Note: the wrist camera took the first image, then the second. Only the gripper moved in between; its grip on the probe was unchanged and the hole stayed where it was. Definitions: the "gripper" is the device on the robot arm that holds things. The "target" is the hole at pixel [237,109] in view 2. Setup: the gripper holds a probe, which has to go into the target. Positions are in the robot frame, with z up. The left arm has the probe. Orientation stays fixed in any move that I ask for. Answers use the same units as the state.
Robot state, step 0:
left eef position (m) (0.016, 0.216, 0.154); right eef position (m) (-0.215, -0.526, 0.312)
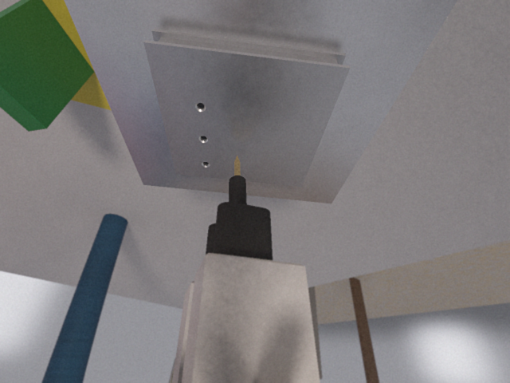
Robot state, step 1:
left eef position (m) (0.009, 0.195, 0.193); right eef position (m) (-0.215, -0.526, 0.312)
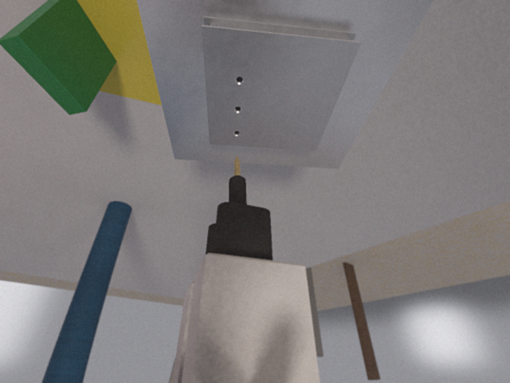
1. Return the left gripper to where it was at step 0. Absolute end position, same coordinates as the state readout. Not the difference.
(0.016, 0.216, 0.154)

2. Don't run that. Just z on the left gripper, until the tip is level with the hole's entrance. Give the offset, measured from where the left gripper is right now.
(0.000, 0.000, -0.045)
